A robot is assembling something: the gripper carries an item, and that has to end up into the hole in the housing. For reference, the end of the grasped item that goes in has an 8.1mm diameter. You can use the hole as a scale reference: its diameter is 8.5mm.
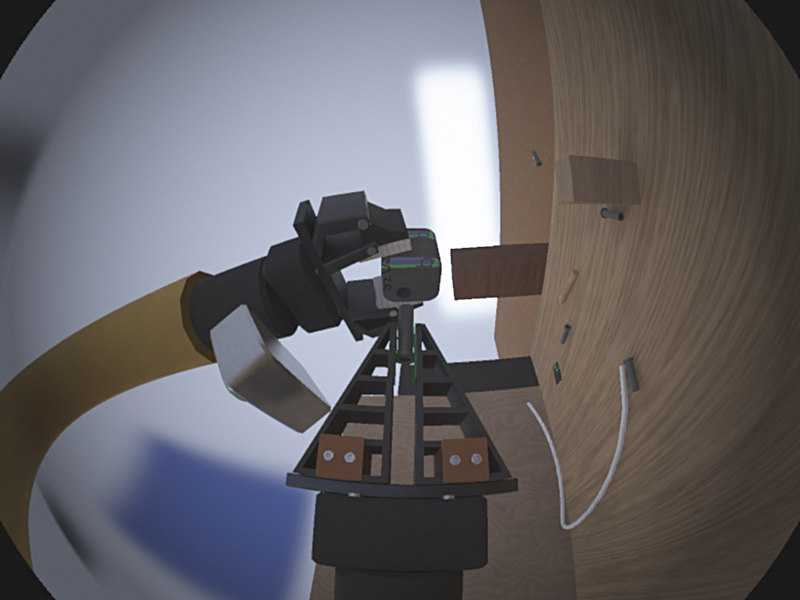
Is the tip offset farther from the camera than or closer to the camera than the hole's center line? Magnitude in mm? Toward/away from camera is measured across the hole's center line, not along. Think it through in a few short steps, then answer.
Tip at [406, 308], hole at [404, 293]
Gap along the axis ≈ 5.7 mm
Pushed straight in, it lands at [405, 300]
Its miss has a component of 7.8 px farther from the camera
Scale that way ≈ 1.26 px/mm
Offset = 7.8 / 1.26 = 6.2 mm
So: farther, 6.2 mm
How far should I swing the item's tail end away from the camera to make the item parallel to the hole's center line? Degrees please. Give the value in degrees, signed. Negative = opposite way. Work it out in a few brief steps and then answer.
If it were straight, the item would be seen about 49° from end-on
It's seen about 53° from end-on
Its tail end leans 53 - 49 = 4° farther from the camera, so its tip points closer to the camera
So: -4
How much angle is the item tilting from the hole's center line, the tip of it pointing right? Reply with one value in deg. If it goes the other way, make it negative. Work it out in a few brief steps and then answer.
Tip at [406, 308]
30 mm back along its center line: [405, 357]
If it were straight, that would be at [409, 355]
The difference has a component of 3.8 px left
At about 2.09 px/mm, that's 3.8 / 2.09 = 1.8 mm
Its tail end leans asin(1.8 / 30) = 3° that way, so its tip points right
So: 3
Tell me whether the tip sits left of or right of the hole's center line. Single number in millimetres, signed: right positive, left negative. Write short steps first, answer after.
Tip at [406, 308], hole at [404, 293]
Gap along the axis ≈ 5.7 mm
Pushed straight in, it lands at [405, 300]
Its miss has a component of 1.3 px right
Scale that way ≈ 1.83 px/mm
Offset = 1.3 / 1.83 = 0.7 mm
So: 0.7
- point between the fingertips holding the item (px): [405, 328]
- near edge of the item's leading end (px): [406, 303]
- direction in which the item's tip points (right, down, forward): [0.03, -0.78, 0.63]
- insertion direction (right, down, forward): [-0.03, -0.73, 0.68]
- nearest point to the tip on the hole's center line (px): [404, 300]
